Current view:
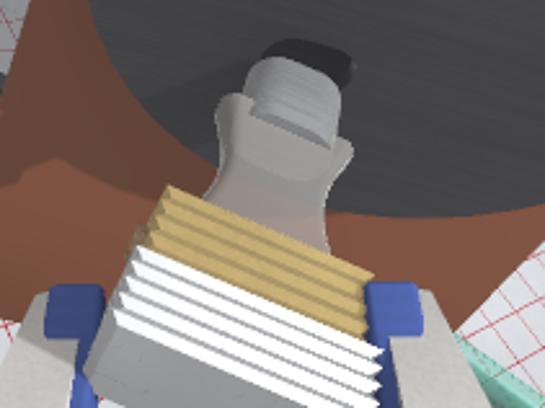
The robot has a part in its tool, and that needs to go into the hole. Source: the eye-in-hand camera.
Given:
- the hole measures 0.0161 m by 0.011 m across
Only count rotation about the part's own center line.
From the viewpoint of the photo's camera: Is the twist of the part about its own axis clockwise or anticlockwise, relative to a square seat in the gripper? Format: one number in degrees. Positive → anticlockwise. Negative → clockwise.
-21.1
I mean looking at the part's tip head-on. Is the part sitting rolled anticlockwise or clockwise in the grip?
Anticlockwise
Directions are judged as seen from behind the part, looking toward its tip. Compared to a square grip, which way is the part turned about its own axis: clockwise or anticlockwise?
Clockwise
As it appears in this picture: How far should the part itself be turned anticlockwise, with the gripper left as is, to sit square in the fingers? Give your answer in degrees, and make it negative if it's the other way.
+21.1
